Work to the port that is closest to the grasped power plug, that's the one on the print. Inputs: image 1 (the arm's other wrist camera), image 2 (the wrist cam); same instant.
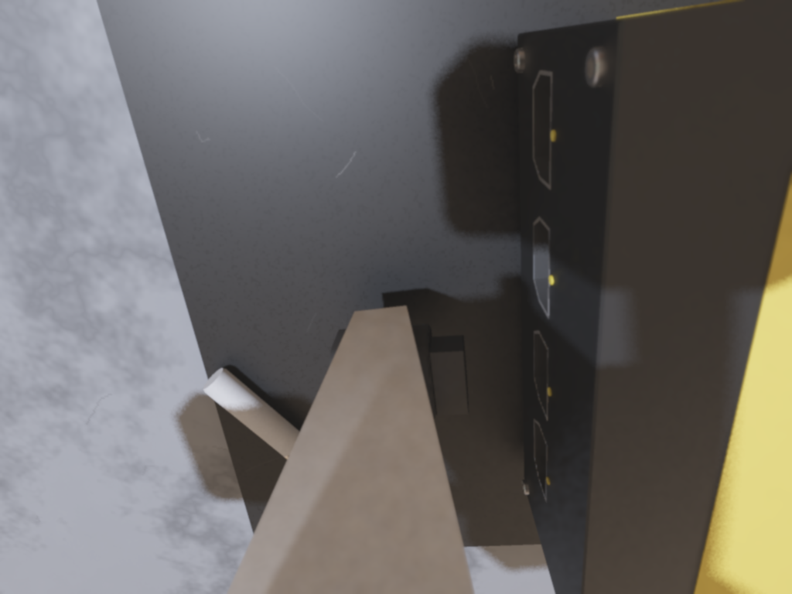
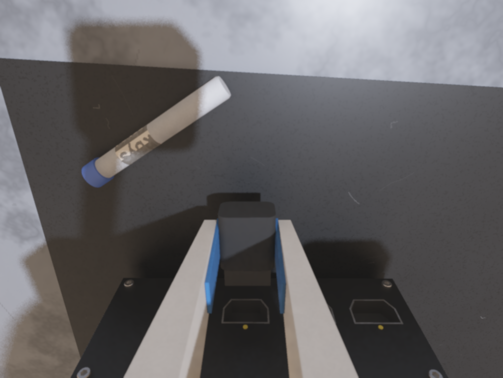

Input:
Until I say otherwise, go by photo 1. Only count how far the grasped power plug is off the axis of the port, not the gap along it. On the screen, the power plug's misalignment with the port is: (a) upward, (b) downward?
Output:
(a) upward

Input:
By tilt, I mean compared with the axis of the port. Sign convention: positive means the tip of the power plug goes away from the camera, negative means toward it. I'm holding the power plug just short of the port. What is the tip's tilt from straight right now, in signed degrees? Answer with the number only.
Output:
-4

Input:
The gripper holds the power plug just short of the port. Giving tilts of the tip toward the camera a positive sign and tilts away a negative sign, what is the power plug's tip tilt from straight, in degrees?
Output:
+4°

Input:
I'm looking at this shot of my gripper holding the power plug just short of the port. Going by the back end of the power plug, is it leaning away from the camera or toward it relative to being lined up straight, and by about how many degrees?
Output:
Away from the camera, 4°

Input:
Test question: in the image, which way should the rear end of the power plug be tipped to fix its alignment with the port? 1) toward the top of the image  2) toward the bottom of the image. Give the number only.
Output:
2
